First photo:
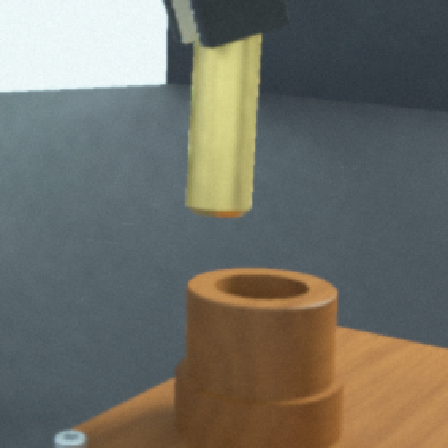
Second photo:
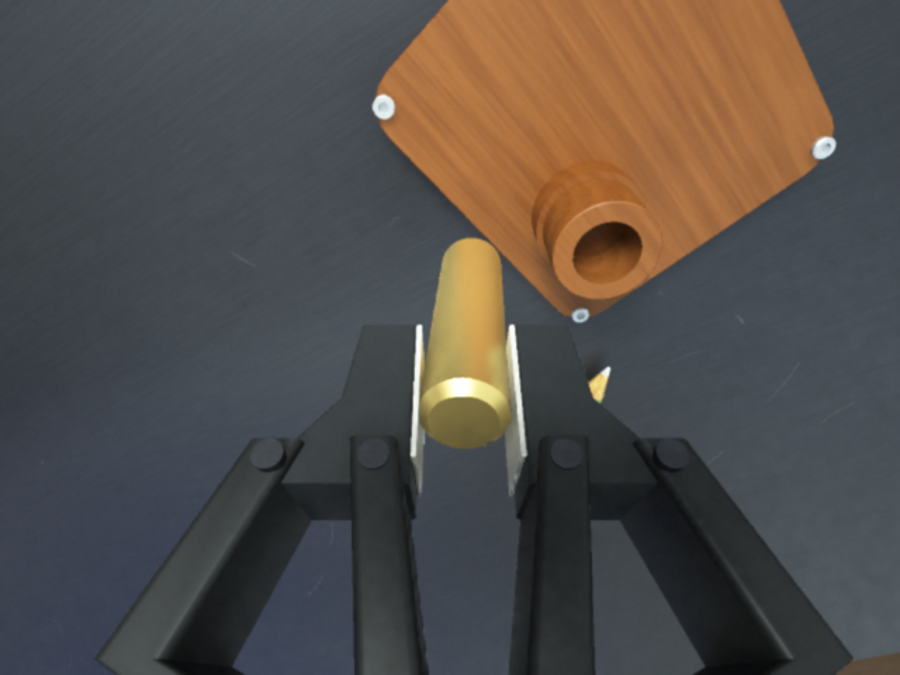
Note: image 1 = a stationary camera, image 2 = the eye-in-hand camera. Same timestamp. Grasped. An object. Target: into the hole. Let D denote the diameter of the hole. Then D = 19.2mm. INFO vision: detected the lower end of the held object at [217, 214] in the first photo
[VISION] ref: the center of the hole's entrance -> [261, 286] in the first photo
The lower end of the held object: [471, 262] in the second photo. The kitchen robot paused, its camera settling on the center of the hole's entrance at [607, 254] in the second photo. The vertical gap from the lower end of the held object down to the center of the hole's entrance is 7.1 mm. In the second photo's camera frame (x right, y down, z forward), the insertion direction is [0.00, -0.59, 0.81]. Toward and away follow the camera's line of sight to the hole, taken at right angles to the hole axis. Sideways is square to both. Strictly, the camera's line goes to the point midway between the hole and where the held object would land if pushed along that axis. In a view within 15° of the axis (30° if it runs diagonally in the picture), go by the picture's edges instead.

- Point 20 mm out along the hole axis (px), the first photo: [264, 188]
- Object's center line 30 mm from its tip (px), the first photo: [224, 87]
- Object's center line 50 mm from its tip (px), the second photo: [465, 380]
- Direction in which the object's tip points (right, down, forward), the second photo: [0.06, -0.55, 0.83]
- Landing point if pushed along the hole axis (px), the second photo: [470, 250]
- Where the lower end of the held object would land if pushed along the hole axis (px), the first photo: [217, 243]

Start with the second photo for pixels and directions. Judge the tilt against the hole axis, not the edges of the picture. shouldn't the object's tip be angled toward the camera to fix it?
yes

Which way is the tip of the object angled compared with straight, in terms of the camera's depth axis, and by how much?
Away from the camera, 4°

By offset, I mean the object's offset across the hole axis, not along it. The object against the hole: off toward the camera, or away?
toward the camera

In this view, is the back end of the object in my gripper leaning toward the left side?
Yes

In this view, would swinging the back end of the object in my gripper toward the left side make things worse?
Yes

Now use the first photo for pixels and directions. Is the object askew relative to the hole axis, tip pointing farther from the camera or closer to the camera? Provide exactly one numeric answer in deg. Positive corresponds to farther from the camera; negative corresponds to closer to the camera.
-4

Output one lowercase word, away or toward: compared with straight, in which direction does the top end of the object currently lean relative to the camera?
away

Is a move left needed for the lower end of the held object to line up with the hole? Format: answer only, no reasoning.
No

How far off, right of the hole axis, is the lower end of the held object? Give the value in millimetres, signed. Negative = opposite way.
-10
